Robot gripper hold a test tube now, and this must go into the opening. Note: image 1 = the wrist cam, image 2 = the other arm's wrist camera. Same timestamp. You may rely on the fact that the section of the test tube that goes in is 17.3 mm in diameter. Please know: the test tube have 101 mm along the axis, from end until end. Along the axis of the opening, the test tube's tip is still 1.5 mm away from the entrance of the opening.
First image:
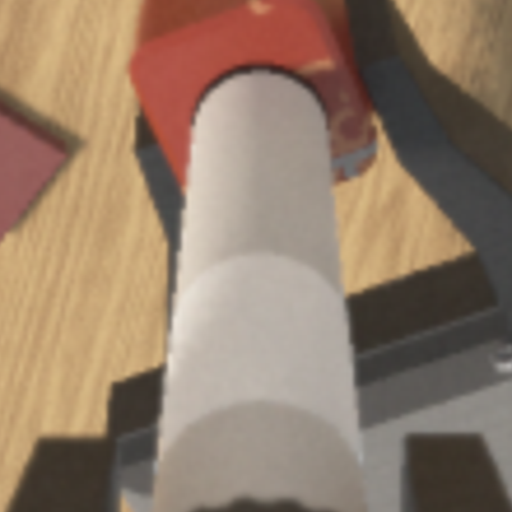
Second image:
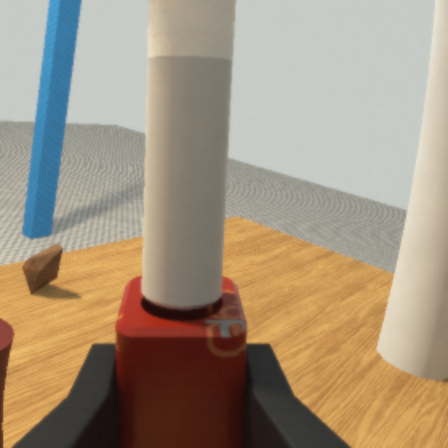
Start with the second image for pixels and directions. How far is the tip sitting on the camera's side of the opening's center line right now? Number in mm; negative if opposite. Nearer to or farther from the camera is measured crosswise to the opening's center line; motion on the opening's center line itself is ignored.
0.3
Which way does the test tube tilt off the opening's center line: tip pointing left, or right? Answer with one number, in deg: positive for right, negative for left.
-2
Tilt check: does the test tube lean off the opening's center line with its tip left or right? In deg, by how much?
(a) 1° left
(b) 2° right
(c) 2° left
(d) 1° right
c
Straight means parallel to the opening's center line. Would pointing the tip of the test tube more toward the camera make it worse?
Yes
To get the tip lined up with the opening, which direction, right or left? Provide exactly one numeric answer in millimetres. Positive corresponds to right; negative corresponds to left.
0.1
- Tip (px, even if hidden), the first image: [260, 132]
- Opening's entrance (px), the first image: [260, 124]
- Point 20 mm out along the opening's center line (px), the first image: [259, 204]
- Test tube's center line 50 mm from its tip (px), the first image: [260, 334]
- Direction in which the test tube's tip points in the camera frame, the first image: [-0.02, -0.26, 0.96]
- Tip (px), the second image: [181, 295]
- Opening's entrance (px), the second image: [181, 301]
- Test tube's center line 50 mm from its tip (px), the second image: [190, 60]
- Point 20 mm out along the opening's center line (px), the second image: [181, 213]
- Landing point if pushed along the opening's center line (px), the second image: [181, 302]
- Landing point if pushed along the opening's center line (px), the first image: [260, 126]
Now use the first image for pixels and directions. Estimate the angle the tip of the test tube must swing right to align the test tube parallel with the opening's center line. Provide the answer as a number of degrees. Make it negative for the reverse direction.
0
